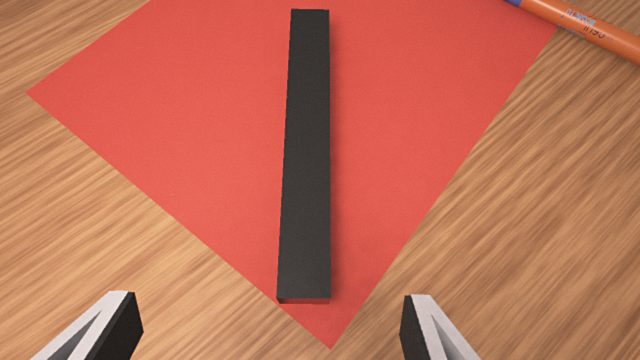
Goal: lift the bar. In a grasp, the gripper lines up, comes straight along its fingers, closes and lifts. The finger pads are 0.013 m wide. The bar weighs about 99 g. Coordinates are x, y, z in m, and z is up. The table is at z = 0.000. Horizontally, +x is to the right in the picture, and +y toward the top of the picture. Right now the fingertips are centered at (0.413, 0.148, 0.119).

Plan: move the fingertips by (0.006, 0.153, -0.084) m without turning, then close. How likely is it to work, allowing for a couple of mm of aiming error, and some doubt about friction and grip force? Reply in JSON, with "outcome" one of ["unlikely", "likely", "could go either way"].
{"outcome": "unlikely"}
